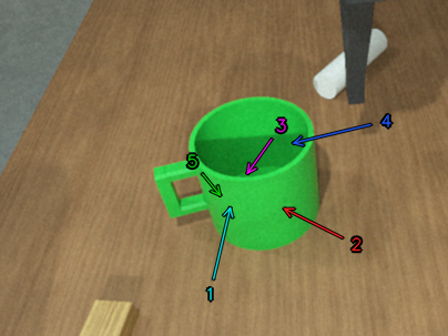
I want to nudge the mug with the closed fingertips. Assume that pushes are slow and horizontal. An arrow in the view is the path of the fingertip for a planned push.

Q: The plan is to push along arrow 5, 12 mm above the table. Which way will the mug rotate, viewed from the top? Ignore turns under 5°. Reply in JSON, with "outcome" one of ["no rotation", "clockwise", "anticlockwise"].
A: {"outcome": "anticlockwise"}
